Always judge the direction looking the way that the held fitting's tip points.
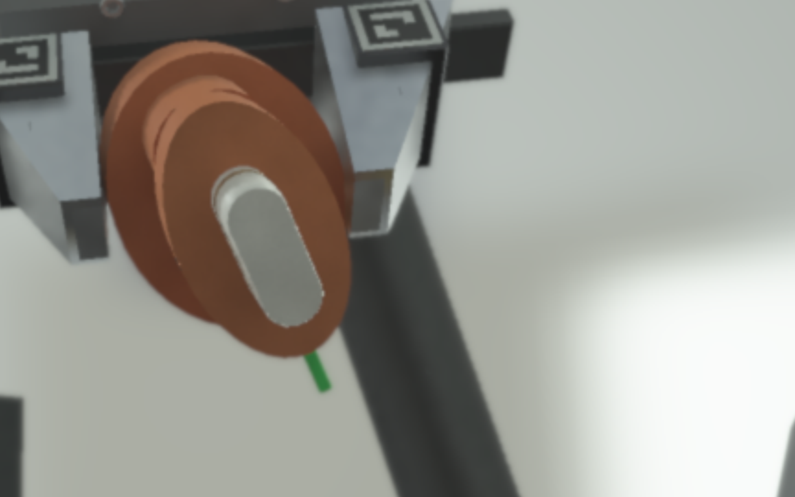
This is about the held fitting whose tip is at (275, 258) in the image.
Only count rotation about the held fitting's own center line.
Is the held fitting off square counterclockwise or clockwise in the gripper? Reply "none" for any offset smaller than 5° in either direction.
Clockwise

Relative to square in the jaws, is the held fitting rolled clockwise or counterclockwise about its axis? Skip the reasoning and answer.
Clockwise
